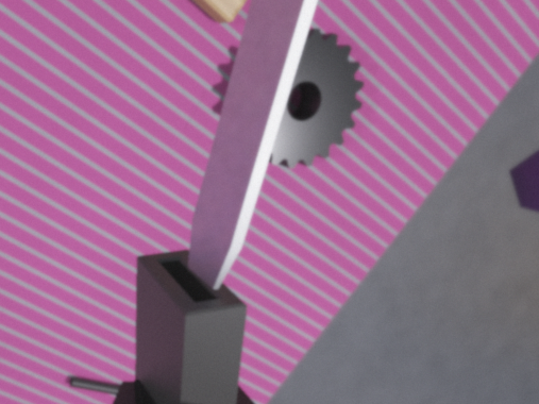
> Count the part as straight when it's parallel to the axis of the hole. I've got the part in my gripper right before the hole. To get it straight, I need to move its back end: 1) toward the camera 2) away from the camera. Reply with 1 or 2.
1

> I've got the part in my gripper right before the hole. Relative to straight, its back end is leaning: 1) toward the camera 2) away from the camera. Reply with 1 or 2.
2

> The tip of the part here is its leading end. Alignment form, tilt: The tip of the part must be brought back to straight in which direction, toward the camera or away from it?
The tip must be brought back 9° away from the camera.

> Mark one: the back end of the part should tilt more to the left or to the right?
left

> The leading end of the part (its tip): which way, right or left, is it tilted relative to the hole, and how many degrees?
Left, 11°

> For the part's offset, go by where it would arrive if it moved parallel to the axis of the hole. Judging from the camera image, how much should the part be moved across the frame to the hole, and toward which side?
2.5 mm toward the left

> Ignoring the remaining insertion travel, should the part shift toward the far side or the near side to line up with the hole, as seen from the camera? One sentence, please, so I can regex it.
It should shift toward the far side.
